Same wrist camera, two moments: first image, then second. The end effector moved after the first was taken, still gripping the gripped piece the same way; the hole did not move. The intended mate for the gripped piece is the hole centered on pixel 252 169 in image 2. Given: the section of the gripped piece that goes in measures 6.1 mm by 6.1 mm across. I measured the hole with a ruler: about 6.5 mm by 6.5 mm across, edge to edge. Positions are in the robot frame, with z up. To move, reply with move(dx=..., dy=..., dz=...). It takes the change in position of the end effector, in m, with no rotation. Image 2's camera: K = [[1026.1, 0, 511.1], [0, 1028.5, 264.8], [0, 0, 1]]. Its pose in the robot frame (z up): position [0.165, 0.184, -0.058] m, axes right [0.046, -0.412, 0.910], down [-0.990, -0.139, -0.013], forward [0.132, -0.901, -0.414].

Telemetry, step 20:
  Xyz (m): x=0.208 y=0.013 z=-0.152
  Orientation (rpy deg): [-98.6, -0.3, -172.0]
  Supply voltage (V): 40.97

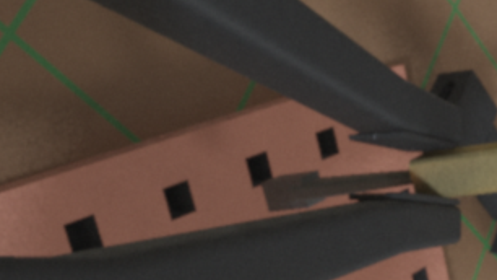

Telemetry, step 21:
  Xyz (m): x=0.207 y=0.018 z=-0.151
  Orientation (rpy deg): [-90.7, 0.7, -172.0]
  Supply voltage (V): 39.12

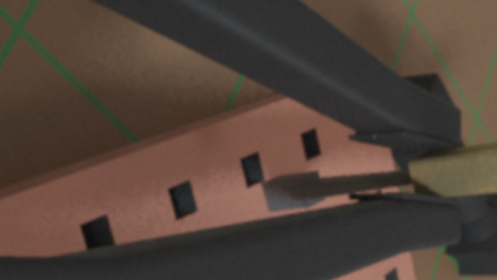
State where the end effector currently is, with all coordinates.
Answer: x=0.207 y=0.018 z=-0.151
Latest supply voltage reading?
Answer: 39.12 V
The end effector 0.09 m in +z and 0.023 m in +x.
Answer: move(dx=0.023, dy=0.000, dz=0.090)
